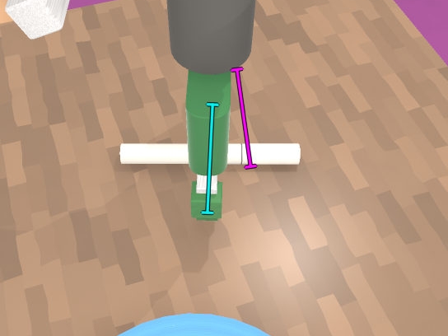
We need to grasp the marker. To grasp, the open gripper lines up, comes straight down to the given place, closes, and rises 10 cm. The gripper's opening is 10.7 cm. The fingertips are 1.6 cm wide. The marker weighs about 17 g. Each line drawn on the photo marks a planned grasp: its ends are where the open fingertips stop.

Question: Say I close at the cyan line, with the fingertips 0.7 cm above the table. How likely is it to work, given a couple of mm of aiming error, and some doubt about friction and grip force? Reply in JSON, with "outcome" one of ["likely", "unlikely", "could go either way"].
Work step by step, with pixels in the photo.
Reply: Open fingertips: (207, 212) and (212, 104)
Way in: clear.
The fingers overlap it by 0.9 cm from their tips.
Width at the pads: 1.6 cm
Once gripped, the pads press on it head-on.
Weight: about 17 g
Center of mass: (210, 153), 0.0 cm horizontally from the middle of where it's gripped
The pads can hold that.
Answer: {"outcome": "likely"}
